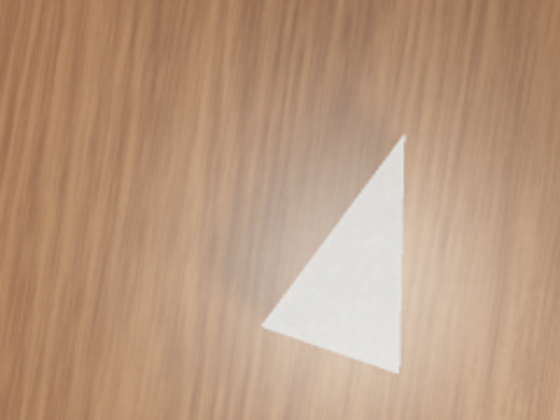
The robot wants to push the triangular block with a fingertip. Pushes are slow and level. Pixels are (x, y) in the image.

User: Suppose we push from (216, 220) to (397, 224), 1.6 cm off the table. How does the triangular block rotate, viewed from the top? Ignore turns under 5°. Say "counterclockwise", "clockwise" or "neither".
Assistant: clockwise
